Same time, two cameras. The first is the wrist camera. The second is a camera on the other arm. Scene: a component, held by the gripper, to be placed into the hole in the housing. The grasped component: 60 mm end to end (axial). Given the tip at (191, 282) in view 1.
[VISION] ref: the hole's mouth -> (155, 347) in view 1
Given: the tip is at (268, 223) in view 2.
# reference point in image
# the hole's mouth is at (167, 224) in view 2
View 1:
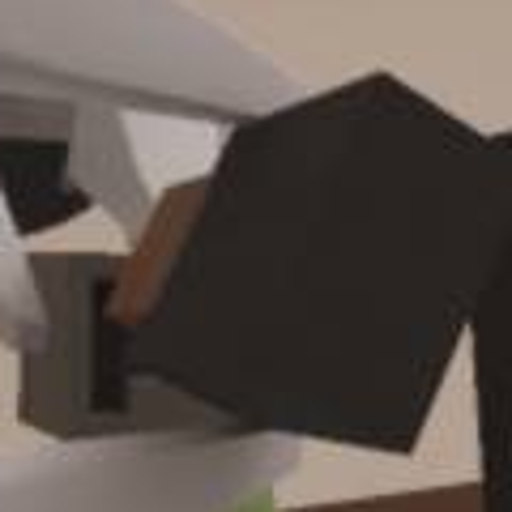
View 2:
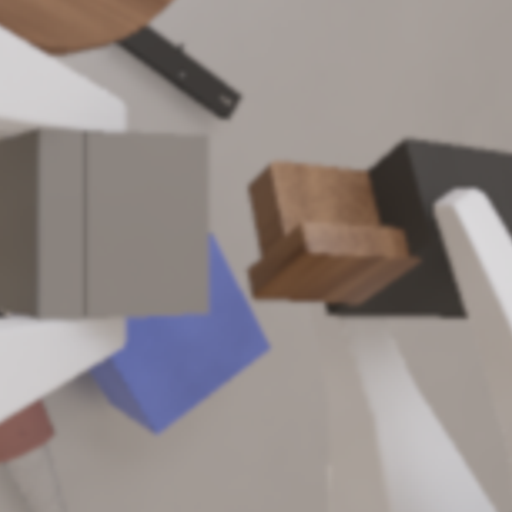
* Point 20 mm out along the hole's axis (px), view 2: (269, 224)
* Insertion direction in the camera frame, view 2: [-0.87, 0.00, -0.49]
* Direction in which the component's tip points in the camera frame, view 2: [-0.89, -0.06, -0.45]
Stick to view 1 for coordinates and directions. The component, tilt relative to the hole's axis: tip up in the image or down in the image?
Down
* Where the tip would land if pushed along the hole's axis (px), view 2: (196, 223)
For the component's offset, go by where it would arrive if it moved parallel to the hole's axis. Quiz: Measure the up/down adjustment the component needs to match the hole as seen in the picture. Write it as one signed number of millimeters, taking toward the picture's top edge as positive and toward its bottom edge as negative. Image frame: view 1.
-10 mm
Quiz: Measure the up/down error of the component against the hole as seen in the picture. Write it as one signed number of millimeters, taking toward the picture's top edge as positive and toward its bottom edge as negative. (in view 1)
+10 mm
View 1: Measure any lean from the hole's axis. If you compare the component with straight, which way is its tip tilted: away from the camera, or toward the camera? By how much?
Away from the camera, 4 degrees
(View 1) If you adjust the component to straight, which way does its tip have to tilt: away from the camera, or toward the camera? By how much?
Toward the camera, 4 degrees
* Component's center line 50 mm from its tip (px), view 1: (350, 267)
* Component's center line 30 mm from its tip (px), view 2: (412, 234)
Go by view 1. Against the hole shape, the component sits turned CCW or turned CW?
CW
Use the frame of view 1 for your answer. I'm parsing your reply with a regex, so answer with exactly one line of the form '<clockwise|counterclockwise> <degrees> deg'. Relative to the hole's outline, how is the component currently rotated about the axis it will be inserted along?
clockwise 26 deg
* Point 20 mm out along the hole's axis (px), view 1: (208, 356)
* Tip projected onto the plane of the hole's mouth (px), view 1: (157, 281)
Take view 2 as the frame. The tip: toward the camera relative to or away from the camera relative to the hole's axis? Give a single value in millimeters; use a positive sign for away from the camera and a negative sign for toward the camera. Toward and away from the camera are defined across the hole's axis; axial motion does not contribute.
-10
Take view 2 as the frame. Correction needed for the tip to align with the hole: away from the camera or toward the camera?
Away
